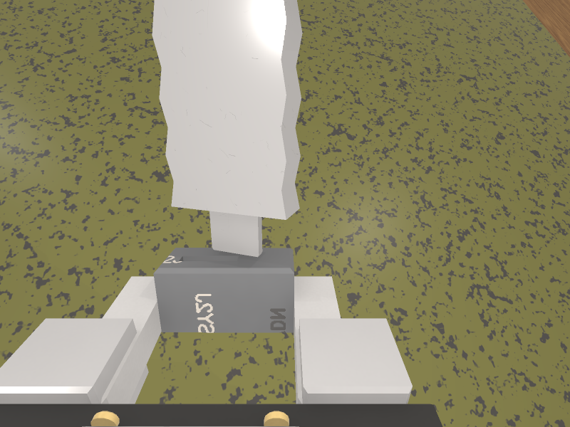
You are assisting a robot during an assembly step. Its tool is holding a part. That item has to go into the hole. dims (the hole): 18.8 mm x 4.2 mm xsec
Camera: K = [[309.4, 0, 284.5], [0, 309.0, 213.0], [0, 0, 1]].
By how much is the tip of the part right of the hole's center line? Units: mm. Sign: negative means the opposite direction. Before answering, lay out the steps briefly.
Tip at [237, 251], hole at [209, 258]
Gap along the axis ≈ 1.6 mm
Pushed straight in, it lands at [237, 256]
Its miss has a component of 28.0 px right
Scale that way ≈ 3.08 px/mm
Offset = 28.0 / 3.08 = 9.1 mm
Final answer: 9.1

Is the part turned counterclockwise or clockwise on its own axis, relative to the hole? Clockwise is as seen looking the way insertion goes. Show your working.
Across its tip, its midline runs from [215, 248] to [259, 255]
Matched to the hole, that would run from [212, 251] to [261, 251]
So it's rolled about 20° clockwise
Final answer: Clockwise

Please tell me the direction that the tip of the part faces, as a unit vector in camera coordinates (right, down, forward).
[0.00, 0.96, 0.29]

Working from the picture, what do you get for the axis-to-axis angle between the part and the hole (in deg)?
0 deg
